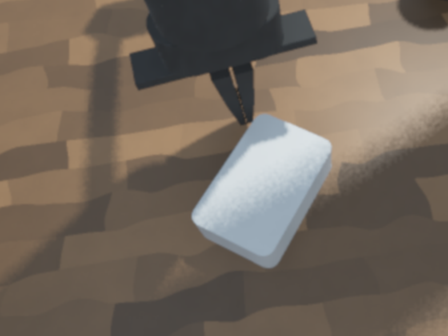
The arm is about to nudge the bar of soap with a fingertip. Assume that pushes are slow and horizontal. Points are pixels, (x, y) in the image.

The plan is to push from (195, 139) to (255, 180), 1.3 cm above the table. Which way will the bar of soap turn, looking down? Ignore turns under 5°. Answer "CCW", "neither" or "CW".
neither
